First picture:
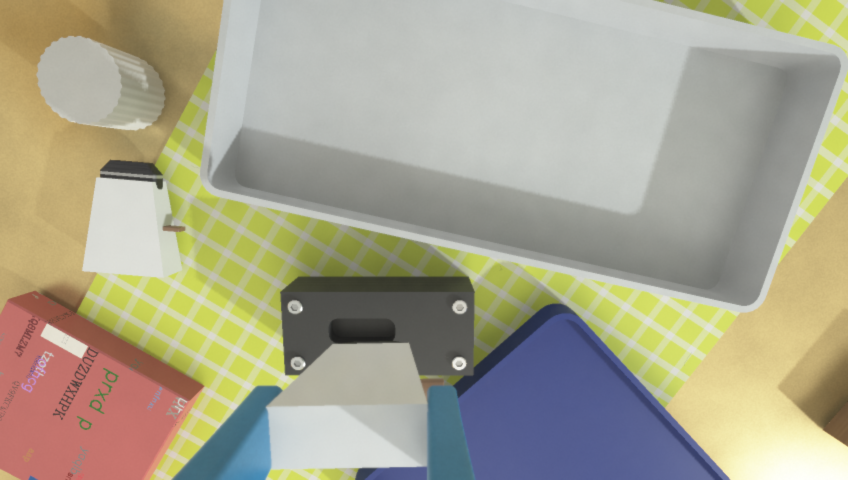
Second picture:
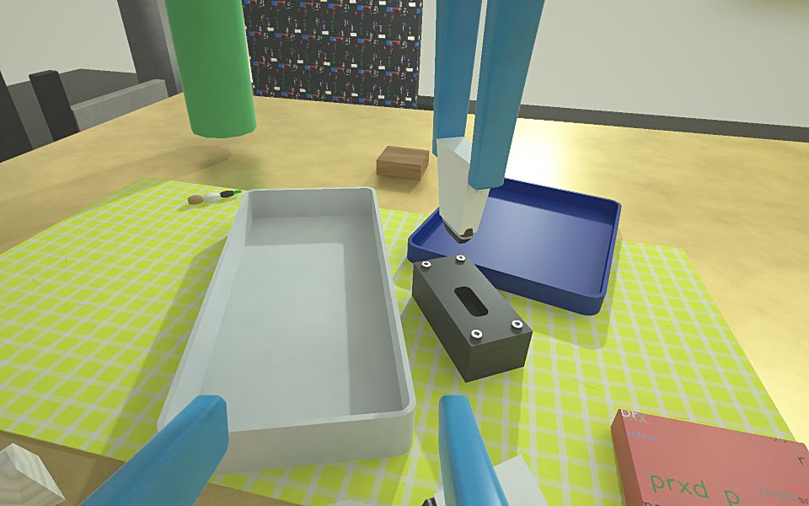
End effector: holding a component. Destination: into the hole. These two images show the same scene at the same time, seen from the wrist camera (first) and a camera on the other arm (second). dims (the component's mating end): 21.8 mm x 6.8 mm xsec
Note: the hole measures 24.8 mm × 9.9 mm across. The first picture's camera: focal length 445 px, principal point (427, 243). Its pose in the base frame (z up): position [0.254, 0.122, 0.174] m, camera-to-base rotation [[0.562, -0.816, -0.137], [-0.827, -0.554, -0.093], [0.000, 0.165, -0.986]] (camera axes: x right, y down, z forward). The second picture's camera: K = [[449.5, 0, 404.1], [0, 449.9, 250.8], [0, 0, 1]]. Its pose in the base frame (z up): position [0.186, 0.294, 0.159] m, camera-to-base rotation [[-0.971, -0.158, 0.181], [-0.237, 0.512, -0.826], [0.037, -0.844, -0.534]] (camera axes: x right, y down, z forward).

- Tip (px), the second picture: (456, 235)
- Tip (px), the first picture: (374, 348)
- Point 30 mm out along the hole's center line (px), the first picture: (347, 366)
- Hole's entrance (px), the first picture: (362, 331)
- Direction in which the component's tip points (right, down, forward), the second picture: [-0.04, 0.84, 0.53]
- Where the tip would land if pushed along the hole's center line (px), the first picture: (385, 310)
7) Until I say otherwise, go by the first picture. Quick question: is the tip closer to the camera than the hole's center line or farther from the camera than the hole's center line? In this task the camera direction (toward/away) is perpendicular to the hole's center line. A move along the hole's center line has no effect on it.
Closer
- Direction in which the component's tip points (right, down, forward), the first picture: [0.00, -0.17, 0.99]
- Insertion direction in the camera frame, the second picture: [-0.04, 0.84, 0.53]
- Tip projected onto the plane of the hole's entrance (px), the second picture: (449, 293)
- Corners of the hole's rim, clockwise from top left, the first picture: (328, 318), (395, 318), (395, 343), (329, 343)
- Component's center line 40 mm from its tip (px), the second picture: (465, 156)
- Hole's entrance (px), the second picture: (470, 300)
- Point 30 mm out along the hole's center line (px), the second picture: (478, 251)
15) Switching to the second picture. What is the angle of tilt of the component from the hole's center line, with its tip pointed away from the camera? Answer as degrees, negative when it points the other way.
0
